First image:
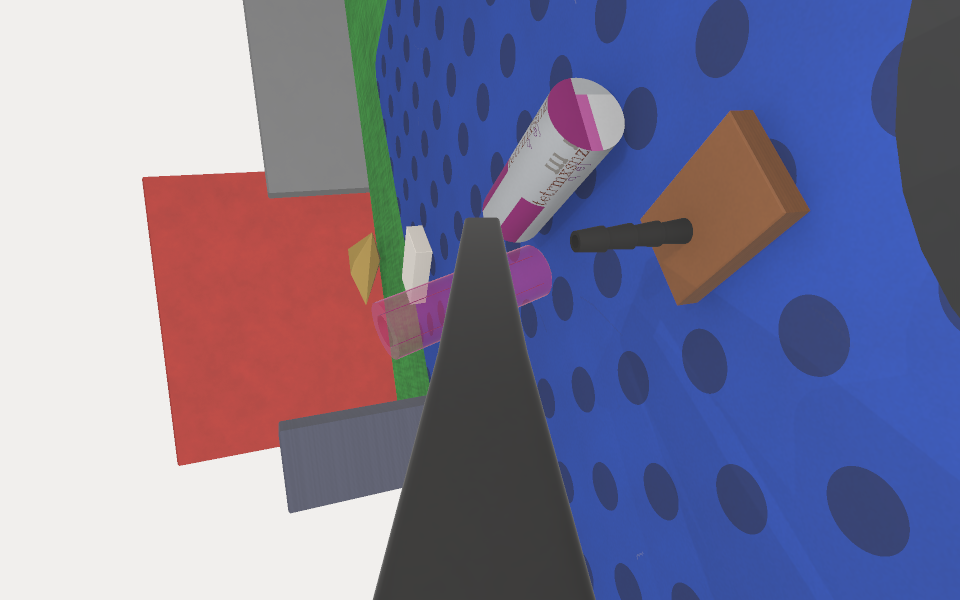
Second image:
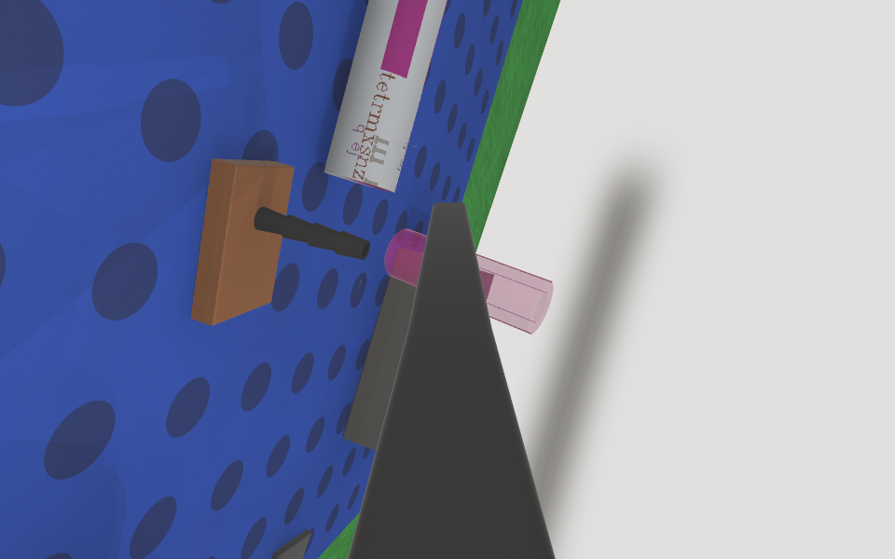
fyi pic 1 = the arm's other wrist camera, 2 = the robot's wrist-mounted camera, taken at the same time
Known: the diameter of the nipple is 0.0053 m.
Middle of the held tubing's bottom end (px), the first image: (536, 270)
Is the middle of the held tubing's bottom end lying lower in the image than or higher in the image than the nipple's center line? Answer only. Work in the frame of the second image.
Higher
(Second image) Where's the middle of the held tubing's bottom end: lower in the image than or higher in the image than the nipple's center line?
Higher
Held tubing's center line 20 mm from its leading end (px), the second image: (486, 286)
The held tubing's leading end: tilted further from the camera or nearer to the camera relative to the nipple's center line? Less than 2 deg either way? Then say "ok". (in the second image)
Further
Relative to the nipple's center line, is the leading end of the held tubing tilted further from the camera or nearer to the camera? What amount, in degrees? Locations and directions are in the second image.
15 deg further
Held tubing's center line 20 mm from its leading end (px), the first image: (443, 307)
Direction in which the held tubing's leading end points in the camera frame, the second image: [-0.84, -0.33, 0.43]
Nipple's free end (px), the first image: (575, 241)
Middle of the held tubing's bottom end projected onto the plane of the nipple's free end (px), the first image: (576, 265)
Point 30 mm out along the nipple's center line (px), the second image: (502, 292)
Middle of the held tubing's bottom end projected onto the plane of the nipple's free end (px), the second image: (360, 240)
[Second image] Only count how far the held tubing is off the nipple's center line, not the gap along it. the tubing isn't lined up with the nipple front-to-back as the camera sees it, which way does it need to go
back, away from the camera
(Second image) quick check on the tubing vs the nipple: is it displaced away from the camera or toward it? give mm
toward the camera, 4.3 mm
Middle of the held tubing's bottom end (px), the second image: (399, 252)
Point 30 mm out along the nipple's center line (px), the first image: (421, 256)
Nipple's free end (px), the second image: (365, 250)
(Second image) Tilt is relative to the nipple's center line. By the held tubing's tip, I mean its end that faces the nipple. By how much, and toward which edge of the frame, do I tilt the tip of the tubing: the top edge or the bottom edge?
4° toward the bottom edge
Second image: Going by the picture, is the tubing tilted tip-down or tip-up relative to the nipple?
tip-up
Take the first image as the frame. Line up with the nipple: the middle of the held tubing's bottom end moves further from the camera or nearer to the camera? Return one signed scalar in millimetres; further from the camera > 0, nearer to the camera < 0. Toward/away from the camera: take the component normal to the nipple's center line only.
-0.4
